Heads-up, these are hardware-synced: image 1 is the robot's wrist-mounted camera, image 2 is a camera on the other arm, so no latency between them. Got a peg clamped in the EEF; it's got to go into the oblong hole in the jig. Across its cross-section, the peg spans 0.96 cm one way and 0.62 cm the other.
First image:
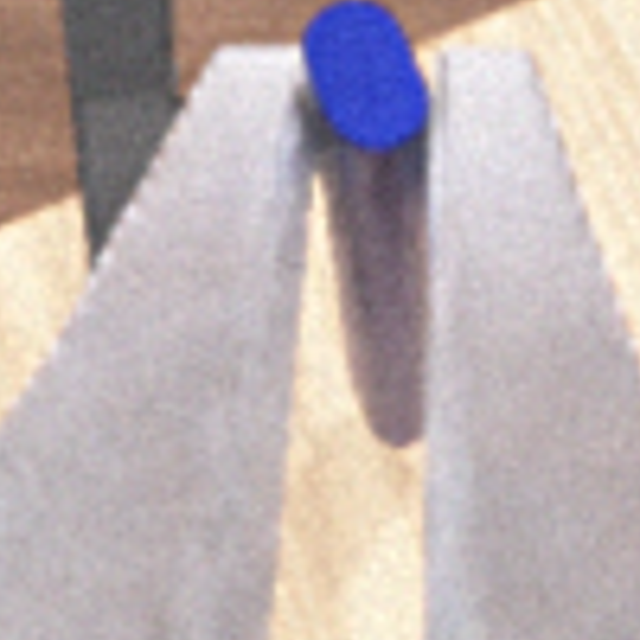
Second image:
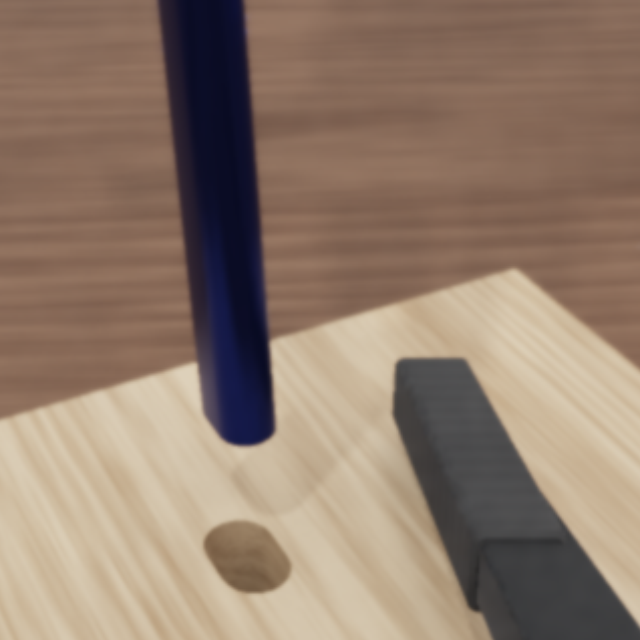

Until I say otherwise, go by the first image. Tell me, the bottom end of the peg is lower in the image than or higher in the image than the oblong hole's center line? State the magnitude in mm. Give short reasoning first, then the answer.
Bottom at (392, 394), oblong hole at (399, 343)
Gap along the axis ≈ 12.1 mm
Pushed straight in, it lands at (402, 420)
Its miss has a component of 76.9 px down in the image
Scale that way ≈ 11.08 px/mm
Offset = 76.9 / 11.08 = 6.9 mm
Final answer: 6.9 mm lower
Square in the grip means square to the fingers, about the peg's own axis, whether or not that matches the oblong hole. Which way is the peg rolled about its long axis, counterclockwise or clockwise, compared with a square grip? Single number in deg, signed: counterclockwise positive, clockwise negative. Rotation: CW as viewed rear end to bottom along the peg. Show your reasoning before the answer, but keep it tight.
Across its bottom, its midline runs from (359, 408) to (425, 379)
Square in the fingers, that would run from (356, 394) to (428, 394)
So it's rolled about 24° counterclockwise
Final answer: +24
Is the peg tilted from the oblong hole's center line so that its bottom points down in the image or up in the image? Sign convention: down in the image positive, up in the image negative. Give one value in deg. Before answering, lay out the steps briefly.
Bottom at (392, 394)
50 mm back along its center line: (379, 238)
If it were straight, that would be at (338, 256)
The difference has a component of 18.2 px up in the image
At about 14.18 px/mm, that's 18.2 / 14.18 = 1.3 mm
Its rear end leans asin(1.3 / 50) = 1° that way, so its bottom points down in the image
Final answer: +1
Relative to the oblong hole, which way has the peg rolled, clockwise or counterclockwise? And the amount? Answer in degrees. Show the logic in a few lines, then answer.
Across its bottom, its midline runs from (359, 408) to (425, 379)
Matched to the oblong hole, that would run from (359, 408) to (425, 379)
So it's rolled about 0°
Final answer: 0°
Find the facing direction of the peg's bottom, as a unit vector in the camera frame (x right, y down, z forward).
[0.00, 0.39, 0.92]
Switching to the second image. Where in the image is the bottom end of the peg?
(239, 419)
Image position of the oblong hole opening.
(246, 555)
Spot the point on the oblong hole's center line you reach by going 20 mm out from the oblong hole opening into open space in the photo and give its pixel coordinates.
(244, 399)
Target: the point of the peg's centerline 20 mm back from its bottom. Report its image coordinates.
(224, 256)
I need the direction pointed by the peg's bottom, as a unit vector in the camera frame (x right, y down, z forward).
[0.11, 0.85, 0.52]
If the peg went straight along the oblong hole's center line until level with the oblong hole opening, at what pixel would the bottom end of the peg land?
(241, 509)
